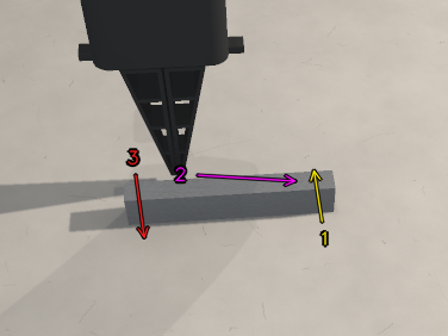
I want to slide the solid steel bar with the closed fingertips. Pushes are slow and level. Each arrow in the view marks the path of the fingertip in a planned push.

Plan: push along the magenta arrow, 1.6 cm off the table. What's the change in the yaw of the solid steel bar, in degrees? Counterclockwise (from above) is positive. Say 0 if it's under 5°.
0
